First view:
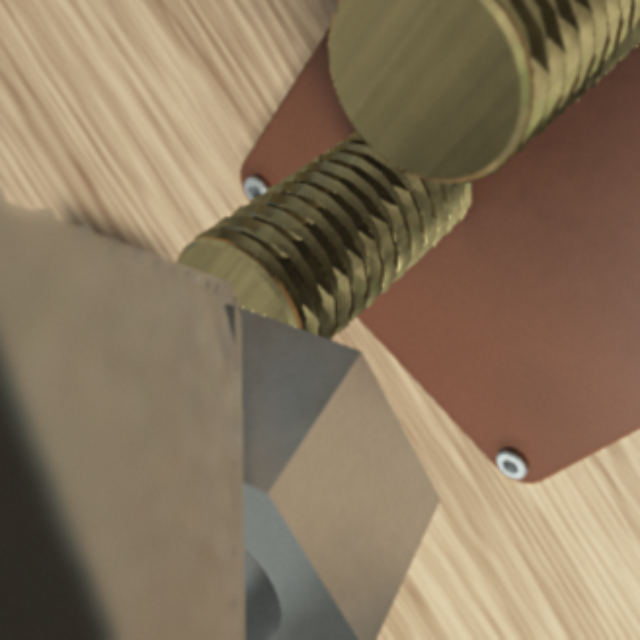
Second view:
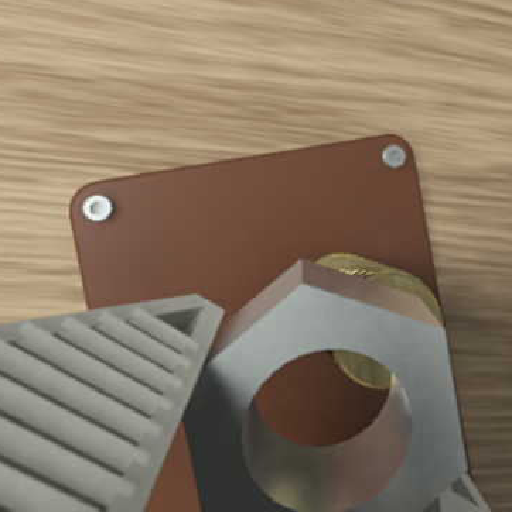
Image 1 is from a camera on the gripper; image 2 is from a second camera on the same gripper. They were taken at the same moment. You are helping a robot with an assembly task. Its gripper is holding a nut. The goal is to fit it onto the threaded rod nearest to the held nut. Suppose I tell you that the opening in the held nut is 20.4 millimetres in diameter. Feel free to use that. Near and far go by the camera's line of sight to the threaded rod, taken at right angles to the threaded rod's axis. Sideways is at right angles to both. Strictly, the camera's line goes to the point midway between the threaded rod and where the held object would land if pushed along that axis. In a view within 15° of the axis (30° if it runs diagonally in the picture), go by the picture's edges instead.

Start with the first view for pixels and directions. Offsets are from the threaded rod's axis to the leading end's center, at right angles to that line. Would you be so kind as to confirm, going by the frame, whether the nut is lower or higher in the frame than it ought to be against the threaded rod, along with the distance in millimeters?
Lower, 12.7 mm

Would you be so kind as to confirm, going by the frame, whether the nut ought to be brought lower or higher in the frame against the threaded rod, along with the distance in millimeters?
Higher, 12.7 mm

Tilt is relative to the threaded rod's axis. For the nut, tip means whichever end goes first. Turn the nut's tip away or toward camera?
toward

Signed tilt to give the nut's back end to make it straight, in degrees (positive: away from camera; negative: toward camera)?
+4°

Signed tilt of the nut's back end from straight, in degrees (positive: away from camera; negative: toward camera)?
-4°

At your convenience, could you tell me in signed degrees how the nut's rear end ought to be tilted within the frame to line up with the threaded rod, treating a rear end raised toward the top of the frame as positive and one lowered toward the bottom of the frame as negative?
+9°

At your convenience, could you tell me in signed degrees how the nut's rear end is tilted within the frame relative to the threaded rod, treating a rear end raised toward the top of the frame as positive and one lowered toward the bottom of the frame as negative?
-9°

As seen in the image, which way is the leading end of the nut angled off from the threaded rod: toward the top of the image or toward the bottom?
top

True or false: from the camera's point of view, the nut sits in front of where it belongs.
True

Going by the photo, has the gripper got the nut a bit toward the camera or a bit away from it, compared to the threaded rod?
A bit toward the camera, 3.3 mm.

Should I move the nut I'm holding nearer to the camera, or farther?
I should move it farther.
